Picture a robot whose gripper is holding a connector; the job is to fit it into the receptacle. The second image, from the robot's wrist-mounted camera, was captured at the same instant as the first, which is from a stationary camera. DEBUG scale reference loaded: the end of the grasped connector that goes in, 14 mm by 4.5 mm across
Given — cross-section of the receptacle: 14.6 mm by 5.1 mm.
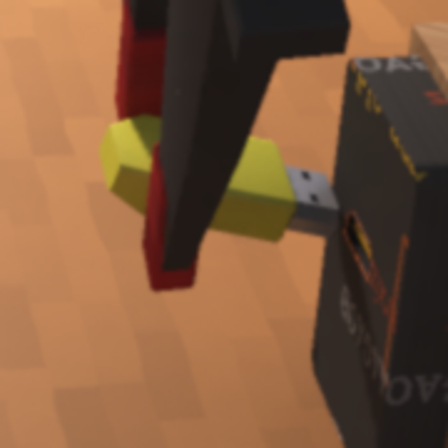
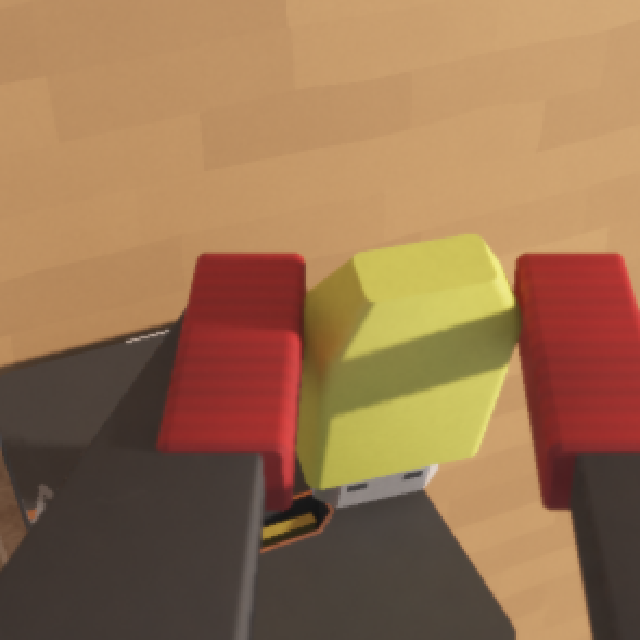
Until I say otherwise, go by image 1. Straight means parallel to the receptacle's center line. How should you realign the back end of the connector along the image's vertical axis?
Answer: Tilt it down

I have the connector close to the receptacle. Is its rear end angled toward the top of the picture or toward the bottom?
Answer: Top

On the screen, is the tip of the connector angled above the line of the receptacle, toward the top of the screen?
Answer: No

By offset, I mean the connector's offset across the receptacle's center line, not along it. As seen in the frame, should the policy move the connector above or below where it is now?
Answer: Below

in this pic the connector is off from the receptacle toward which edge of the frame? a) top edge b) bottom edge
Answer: a

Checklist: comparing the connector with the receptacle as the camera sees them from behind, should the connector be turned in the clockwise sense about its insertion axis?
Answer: No

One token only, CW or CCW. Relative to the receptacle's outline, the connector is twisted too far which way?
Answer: CW

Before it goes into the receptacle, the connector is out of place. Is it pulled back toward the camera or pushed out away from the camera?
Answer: Pushed out

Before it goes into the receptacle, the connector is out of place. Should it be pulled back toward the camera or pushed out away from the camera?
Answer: Pulled back

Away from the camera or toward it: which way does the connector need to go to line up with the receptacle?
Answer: toward

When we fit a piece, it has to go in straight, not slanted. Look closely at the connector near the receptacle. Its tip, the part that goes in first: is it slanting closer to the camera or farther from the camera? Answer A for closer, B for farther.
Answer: B
